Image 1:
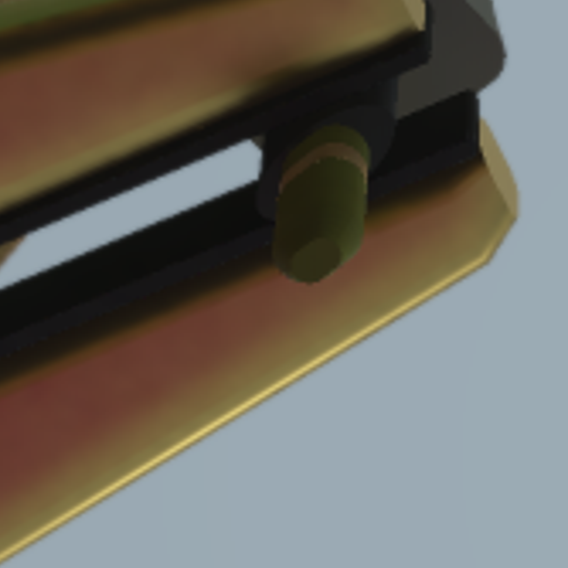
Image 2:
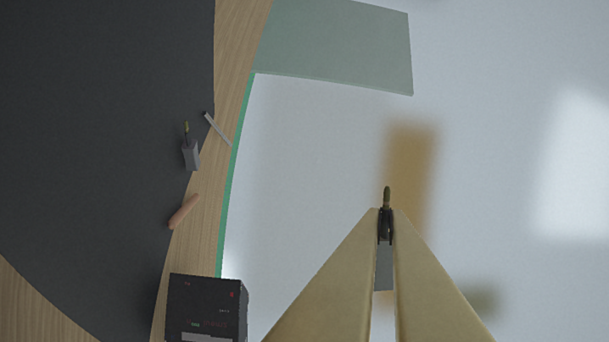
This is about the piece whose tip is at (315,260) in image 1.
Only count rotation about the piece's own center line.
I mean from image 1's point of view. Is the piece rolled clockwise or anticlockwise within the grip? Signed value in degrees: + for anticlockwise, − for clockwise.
16

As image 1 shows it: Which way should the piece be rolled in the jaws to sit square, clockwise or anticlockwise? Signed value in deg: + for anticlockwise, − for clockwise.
-16

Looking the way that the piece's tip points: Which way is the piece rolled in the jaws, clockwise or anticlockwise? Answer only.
Clockwise

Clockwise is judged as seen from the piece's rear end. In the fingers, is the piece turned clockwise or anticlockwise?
Clockwise
